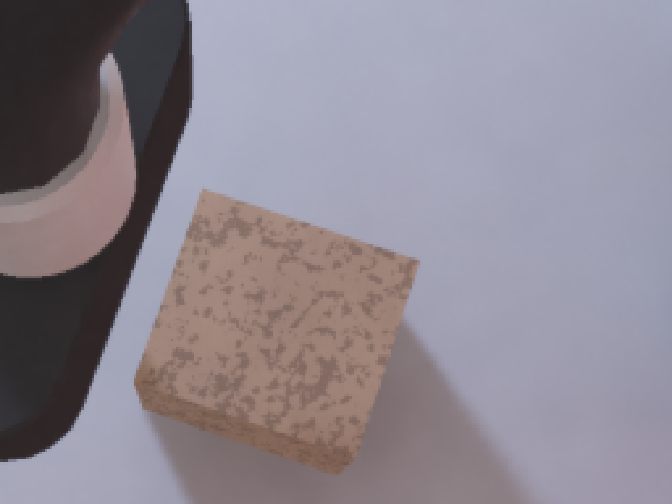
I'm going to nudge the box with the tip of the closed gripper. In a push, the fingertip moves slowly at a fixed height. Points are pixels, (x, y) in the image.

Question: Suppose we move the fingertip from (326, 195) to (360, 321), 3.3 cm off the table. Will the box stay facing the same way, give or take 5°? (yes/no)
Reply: no
